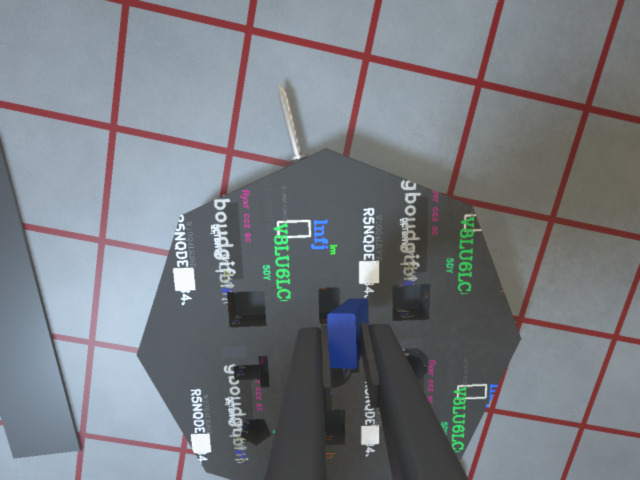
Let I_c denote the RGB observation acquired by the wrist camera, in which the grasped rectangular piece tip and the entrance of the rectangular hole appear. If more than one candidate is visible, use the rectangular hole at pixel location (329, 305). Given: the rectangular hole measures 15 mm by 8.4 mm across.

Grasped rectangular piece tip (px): (358, 318)
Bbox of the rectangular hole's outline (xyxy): [318, 287, 340, 324]
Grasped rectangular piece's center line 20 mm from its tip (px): (349, 329)
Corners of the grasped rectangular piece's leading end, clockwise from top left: (347, 298), (368, 298), (369, 338), (348, 338)
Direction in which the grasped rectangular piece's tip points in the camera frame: [0.23, 0.04, 0.97]
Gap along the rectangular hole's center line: 13.6 mm
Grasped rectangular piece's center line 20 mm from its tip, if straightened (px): (367, 344)
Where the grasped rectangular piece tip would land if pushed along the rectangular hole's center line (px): (353, 305)

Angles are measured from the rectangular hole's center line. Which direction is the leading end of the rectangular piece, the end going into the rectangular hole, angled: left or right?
right

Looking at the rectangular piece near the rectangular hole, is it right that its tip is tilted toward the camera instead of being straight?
No

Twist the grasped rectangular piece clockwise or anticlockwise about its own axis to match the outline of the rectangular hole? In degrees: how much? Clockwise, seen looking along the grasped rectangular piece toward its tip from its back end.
Clockwise, 1°

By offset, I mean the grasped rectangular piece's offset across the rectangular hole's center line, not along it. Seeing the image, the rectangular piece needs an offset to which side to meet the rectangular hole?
The left
